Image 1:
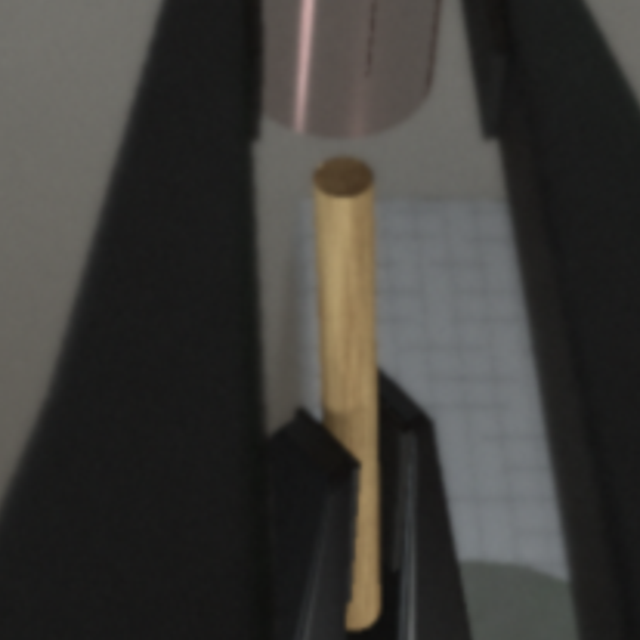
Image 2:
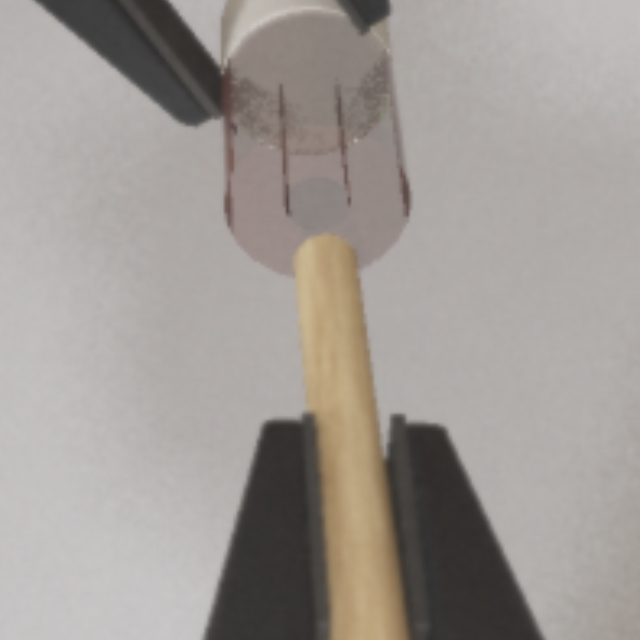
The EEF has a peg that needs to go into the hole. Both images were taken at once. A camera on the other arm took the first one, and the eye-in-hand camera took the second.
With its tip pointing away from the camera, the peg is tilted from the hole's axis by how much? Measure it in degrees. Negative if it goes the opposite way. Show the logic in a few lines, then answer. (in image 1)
Tip at [343, 173]
30 mm back along its center line: [350, 478]
If it were straight, that would be at [320, 448]
The difference has a component of 28.3 px toward the camera
At about 11.5 px/mm, that's 28.3 / 11.5 = 2.5 mm
Its back end leans asin(2.5 / 30) = 5° that way, so its tip points away from the camera
Final answer: 5
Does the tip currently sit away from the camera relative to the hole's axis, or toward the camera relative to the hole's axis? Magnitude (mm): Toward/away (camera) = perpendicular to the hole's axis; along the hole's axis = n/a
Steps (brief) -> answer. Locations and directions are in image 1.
Image 1: tip at [343, 173], hole at [335, 67]
Image 2: tip at [325, 260], hole at [317, 204]
Let g be the gap along the axis, d the offset away from image 1's camera, and s the offset to the right in image 1
s ≈ 1.1 mm
In image 1 it looks 6.9 mm out along the axis: 0.71 g - 0.71 d = 6.9
In image 2 it looks 3.6 mm out along the axis: 0.57 g + 0.67 d - 0.49 s = 3.6
Solving: g = 8.6 mm, d = -1.1 mm
Final answer: 1.1 mm toward
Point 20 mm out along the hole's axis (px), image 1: [319, 272]
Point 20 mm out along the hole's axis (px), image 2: [332, 392]
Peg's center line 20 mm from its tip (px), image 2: [344, 433]
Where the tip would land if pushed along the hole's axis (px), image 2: [319, 184]
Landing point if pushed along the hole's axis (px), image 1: [351, 81]
